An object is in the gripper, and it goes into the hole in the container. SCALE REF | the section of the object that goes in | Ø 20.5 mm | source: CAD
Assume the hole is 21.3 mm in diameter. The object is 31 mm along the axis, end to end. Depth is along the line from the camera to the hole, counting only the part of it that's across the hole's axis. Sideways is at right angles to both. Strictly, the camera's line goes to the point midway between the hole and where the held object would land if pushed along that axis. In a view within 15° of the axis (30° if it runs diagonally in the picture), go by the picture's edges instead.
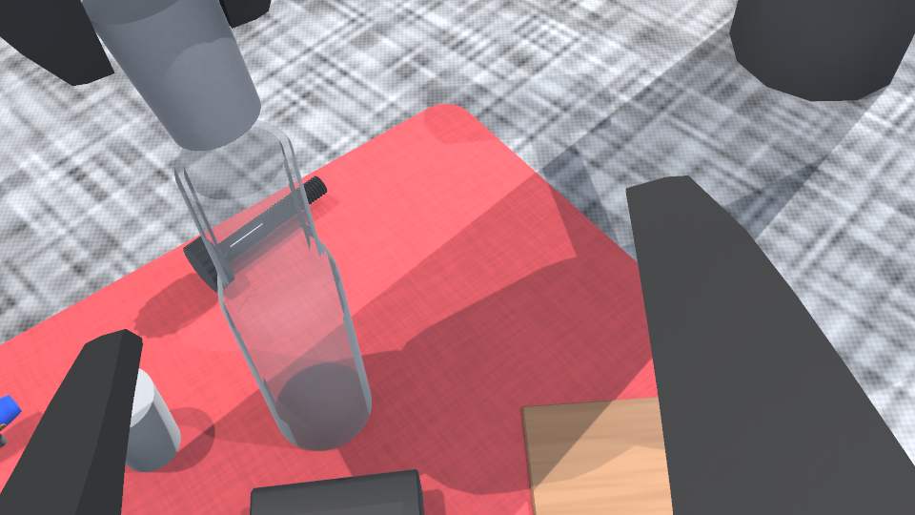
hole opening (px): (234, 161)
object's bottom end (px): (216, 117)
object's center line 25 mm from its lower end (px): (157, 12)
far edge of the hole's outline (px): (222, 128)
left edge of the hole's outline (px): (184, 177)
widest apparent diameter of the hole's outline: 103 px
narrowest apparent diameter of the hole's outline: 71 px
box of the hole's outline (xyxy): [184, 125, 284, 199]
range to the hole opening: 18.6 cm
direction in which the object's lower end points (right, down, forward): [0.20, 0.61, 0.76]
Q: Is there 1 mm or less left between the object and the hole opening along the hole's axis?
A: no
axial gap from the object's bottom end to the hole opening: 12.9 mm
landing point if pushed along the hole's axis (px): (232, 161)
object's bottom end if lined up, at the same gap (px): (218, 117)
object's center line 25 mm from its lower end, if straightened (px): (178, 14)
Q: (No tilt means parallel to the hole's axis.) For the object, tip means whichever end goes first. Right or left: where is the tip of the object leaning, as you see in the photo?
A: right
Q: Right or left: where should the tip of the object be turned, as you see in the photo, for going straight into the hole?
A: left
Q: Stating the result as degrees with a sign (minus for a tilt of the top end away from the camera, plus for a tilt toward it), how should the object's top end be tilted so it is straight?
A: +6.0°
